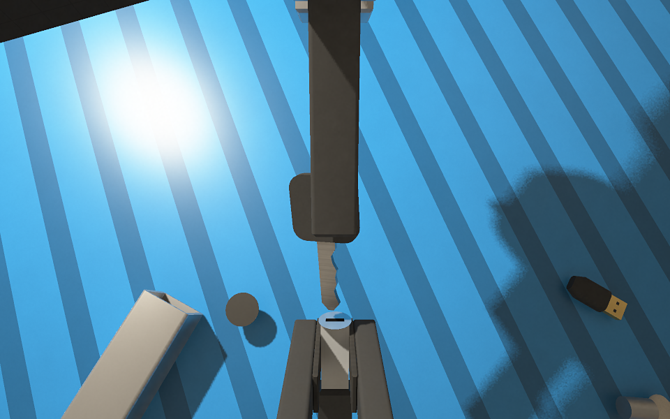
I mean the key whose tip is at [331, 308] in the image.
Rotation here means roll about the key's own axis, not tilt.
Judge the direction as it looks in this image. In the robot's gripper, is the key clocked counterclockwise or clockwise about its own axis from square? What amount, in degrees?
clockwise, 19°
